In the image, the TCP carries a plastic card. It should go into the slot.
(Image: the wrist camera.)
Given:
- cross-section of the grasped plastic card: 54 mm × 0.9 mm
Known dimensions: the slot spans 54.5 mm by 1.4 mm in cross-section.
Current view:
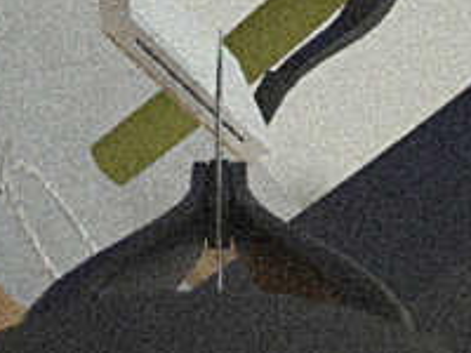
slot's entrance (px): (191, 93)
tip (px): (221, 109)
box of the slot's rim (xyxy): [136, 41, 242, 141]
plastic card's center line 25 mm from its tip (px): (220, 134)
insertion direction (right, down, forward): [-0.19, -0.44, 0.88]
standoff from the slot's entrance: 10 mm
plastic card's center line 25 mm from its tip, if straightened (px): (235, 150)
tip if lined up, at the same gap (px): (196, 108)
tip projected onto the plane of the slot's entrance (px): (215, 95)
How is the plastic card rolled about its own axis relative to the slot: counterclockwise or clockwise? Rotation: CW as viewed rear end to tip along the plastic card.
clockwise
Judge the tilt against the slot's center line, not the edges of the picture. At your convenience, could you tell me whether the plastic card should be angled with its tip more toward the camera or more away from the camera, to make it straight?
Toward
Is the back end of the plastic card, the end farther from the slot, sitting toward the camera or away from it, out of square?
Toward the camera
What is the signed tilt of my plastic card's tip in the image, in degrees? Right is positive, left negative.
6°
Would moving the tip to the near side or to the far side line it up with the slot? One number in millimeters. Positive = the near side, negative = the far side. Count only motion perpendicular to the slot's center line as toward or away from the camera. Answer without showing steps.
3
